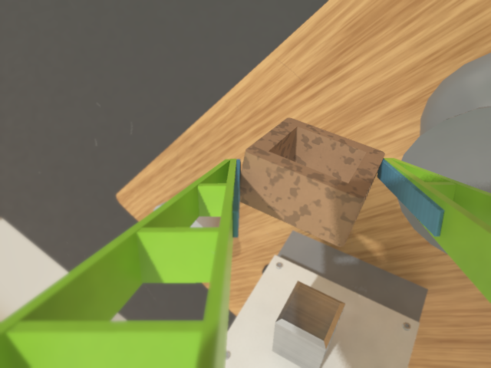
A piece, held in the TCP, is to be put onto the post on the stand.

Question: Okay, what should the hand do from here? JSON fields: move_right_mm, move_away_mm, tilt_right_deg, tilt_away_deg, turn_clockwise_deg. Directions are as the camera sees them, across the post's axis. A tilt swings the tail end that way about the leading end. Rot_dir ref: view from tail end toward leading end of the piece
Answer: {"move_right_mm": 10.2, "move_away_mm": -4.5, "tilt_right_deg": -7, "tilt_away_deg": -16, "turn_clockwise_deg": 2}
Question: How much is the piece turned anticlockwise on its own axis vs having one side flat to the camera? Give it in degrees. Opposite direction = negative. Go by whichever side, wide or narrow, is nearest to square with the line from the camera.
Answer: -10
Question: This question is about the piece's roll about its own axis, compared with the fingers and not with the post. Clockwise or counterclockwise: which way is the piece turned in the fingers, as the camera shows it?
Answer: clockwise
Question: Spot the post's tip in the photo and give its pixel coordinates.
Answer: (311, 310)
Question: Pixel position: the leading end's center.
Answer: (305, 197)
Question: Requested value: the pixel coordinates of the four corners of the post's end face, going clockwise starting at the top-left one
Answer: (300, 283), (340, 303), (323, 340), (281, 318)
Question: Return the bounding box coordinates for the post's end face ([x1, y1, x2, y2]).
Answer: [281, 283, 340, 340]
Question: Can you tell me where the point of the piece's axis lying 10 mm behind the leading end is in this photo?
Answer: (313, 170)
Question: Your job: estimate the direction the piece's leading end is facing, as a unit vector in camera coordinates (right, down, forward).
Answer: [-0.18, 0.83, 0.53]
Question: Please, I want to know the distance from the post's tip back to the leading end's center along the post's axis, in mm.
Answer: 65 mm
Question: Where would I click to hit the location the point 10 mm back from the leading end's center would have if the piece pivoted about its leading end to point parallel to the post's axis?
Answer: (308, 174)
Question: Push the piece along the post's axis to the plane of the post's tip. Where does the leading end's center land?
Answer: (290, 295)
